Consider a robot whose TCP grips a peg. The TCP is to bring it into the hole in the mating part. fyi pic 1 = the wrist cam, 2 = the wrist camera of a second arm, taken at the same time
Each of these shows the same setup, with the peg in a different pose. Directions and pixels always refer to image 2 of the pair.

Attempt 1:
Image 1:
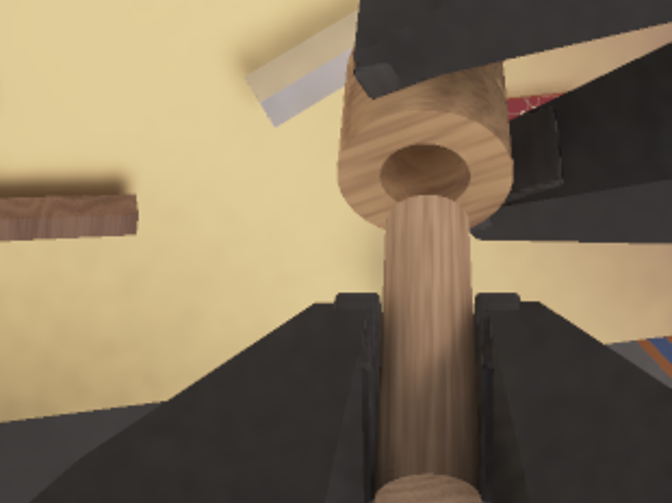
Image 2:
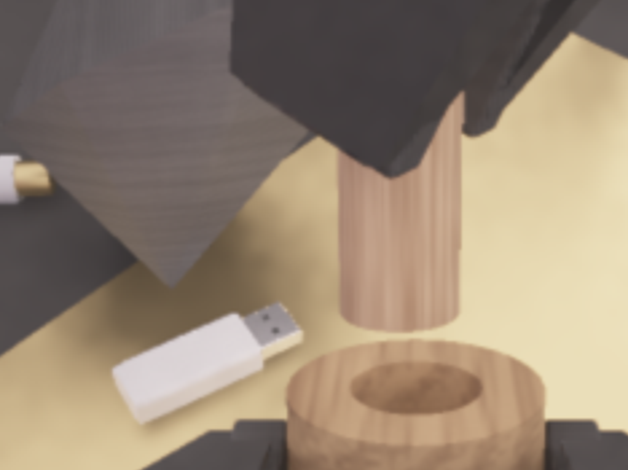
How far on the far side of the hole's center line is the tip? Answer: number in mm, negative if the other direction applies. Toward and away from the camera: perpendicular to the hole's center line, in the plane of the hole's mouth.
0
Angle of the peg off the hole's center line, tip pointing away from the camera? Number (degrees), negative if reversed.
0
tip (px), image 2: (399, 310)
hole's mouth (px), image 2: (415, 386)
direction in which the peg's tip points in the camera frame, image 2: [0.00, 0.96, 0.29]

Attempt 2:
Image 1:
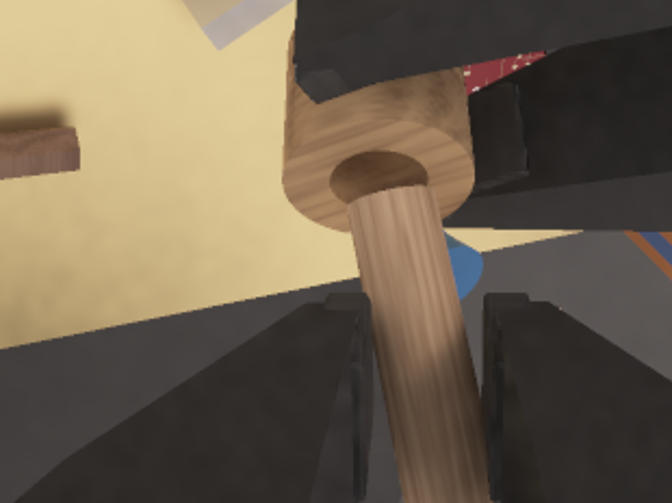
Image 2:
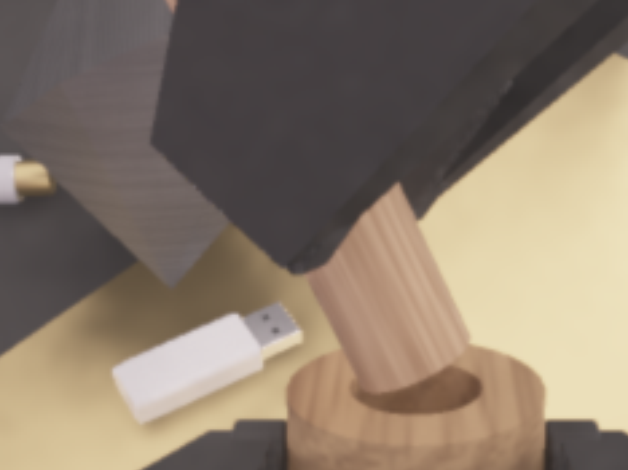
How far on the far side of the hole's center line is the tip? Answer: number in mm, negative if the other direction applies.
-2
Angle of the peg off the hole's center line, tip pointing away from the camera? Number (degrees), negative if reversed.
-1
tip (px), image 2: (415, 359)
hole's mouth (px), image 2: (415, 386)
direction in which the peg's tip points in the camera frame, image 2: [0.42, 0.88, 0.24]

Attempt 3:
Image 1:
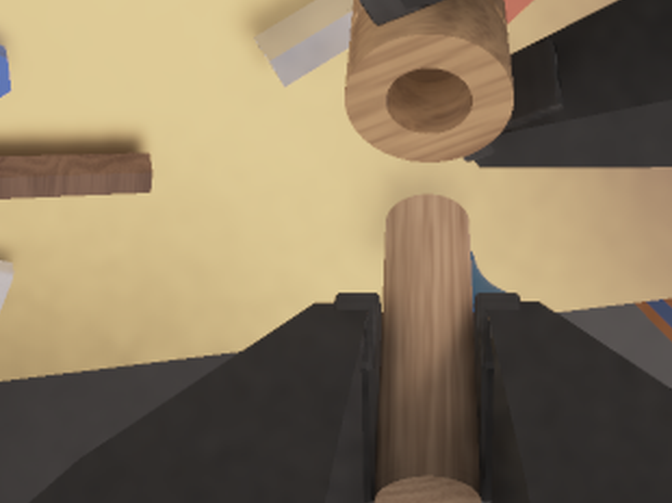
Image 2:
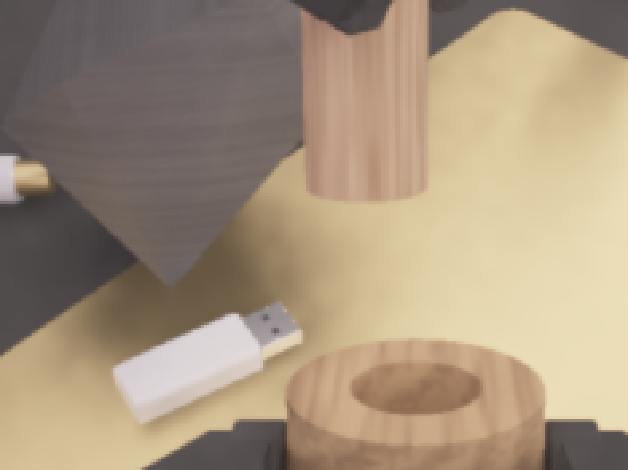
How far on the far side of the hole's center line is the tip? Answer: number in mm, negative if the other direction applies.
+3
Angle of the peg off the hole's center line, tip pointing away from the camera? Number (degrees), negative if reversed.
0
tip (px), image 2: (366, 186)
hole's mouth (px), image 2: (415, 386)
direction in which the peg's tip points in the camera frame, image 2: [0.00, 0.96, 0.29]

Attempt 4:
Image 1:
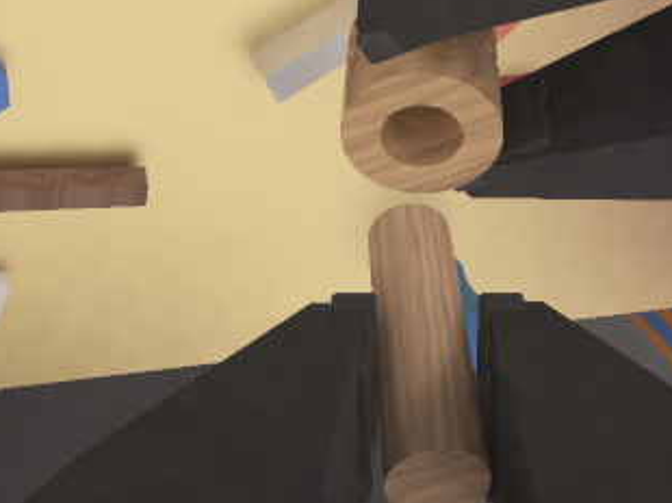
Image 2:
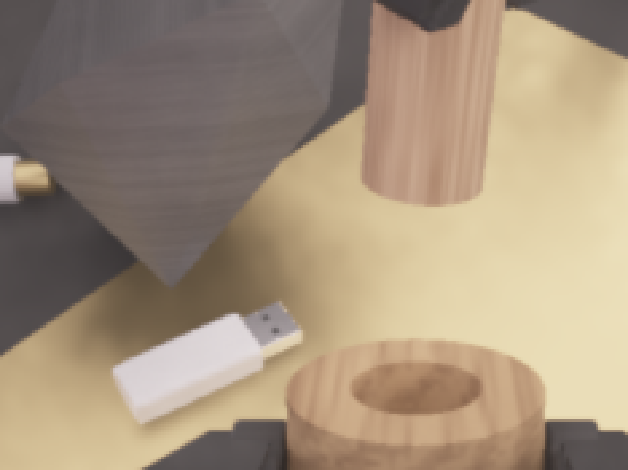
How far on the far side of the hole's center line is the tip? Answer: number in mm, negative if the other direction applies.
+2
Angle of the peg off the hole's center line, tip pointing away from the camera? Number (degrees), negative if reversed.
+8
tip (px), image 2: (421, 181)
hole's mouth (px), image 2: (415, 386)
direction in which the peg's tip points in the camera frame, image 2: [-0.09, 0.90, 0.42]
